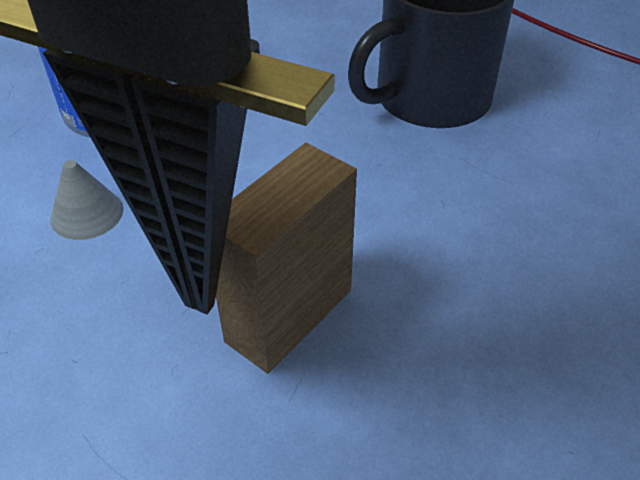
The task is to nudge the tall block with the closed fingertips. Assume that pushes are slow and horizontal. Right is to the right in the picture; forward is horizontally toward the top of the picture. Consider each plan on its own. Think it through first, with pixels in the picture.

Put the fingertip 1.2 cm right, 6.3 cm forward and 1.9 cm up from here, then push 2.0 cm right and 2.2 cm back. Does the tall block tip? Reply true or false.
Center of mass: [286, 260]
Path: [238, 166] to [281, 200]
The push is 7.6 cm up, and the edge of the base is 1.5 cm past the center of mass.
Tipping takes table friction over about 0.2, and most tables have more.
Answer: true

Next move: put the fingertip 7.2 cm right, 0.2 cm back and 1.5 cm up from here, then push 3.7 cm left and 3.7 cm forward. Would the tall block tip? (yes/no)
Center of mass: [286, 260]
Path: [381, 284] to [289, 217]
The push is 7.2 cm up, and the edge of the base is 1.4 cm past the center of mass.
Tipping takes table friction over about 0.2, and most tables have more.
Answer: yes

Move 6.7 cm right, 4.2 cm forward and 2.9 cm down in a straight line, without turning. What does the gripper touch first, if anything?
Path of the gripper's tip: [199, 305] to [360, 272]
Height above the table: 5.7 cm to 2.8 cm
After 1.3 cm, a finger hits the tall block at [252, 252].
Answer: The tall block
